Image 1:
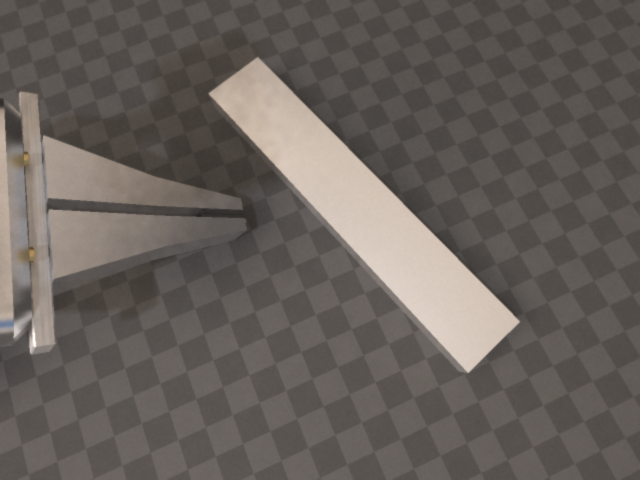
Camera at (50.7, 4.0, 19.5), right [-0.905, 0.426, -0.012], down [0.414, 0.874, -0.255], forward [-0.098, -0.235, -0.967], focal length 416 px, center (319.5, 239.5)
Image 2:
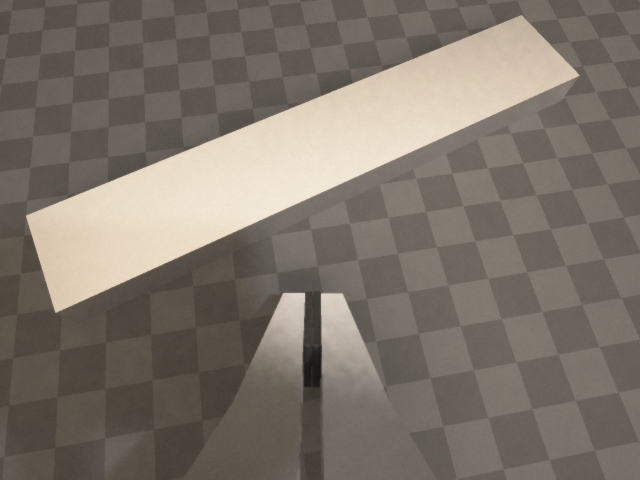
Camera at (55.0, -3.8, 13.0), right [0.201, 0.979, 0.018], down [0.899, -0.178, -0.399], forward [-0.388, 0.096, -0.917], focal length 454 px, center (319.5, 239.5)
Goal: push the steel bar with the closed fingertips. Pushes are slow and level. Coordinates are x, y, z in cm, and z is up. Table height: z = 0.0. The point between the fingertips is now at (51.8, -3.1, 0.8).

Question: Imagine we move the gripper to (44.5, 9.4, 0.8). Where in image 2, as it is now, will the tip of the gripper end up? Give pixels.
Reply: (610, 51)

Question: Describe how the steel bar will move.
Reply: It slides along with almost no turn.
